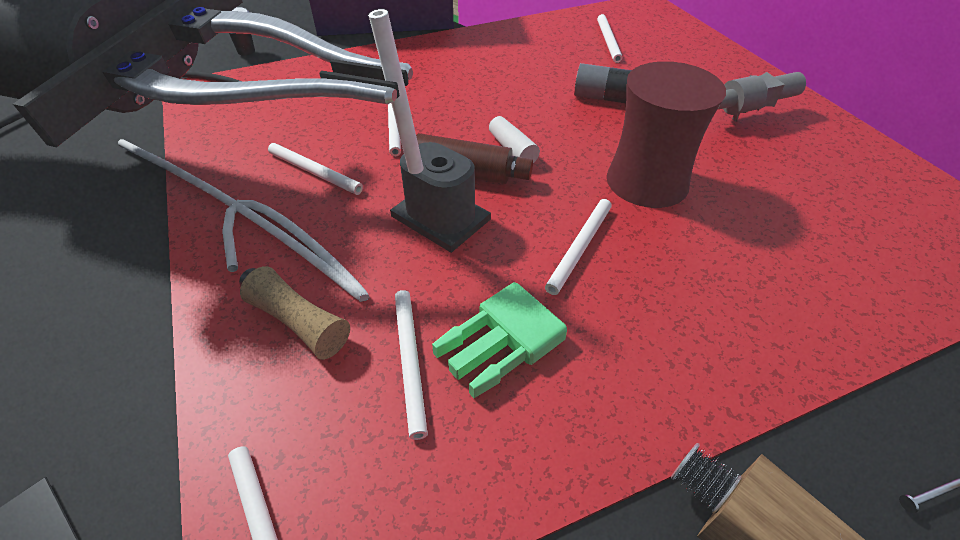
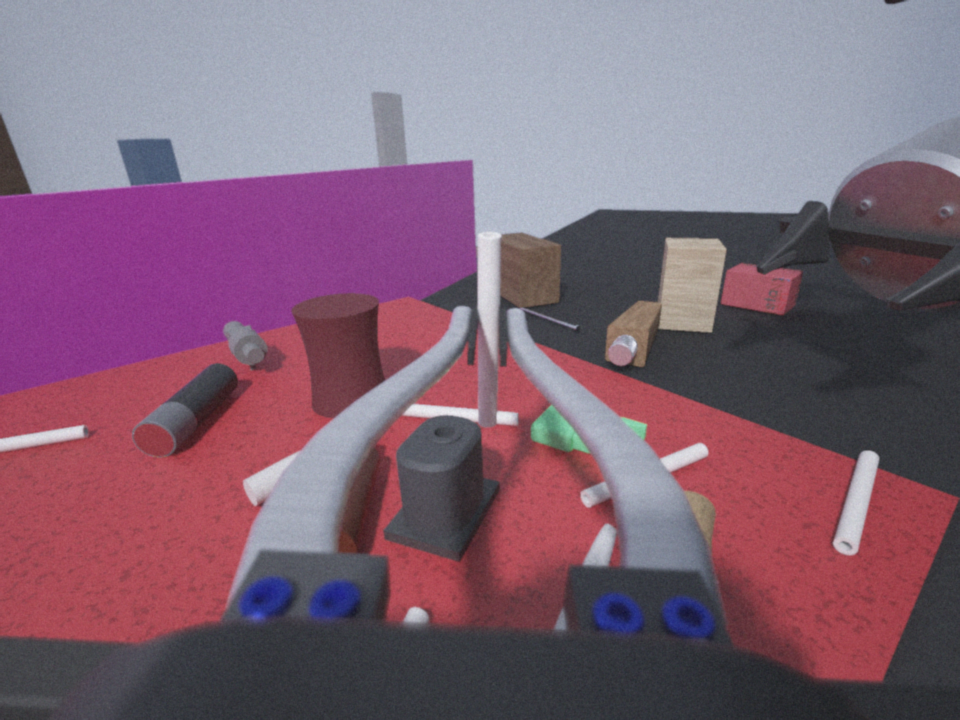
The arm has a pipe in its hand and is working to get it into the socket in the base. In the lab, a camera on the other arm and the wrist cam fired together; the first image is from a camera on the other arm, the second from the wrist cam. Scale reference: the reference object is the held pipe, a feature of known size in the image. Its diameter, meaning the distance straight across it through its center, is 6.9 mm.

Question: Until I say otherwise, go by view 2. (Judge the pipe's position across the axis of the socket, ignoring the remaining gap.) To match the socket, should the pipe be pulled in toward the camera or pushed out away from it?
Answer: Pushed out
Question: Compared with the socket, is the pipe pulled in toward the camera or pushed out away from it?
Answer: Pulled in
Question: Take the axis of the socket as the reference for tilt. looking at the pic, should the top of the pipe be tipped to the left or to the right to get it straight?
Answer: left
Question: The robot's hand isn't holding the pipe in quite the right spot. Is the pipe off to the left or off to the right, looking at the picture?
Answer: It's off to the right.
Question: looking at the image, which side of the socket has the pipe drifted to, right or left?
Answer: right
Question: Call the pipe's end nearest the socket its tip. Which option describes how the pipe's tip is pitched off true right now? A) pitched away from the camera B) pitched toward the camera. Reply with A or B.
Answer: A
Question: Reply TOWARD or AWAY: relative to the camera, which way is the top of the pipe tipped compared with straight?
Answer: TOWARD
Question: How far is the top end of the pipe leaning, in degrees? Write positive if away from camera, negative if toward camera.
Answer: -5.9°
